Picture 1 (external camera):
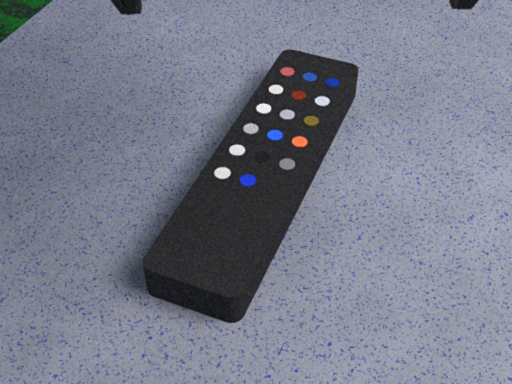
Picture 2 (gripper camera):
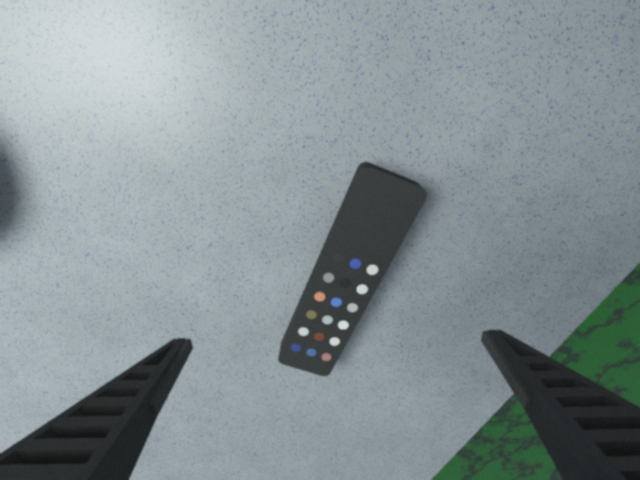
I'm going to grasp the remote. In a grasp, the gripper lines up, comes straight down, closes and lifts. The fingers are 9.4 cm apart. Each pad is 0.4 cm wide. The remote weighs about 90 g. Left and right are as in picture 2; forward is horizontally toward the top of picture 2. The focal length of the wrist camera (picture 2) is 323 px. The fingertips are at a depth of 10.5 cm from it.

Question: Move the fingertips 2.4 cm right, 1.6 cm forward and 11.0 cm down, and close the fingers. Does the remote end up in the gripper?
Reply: Yes
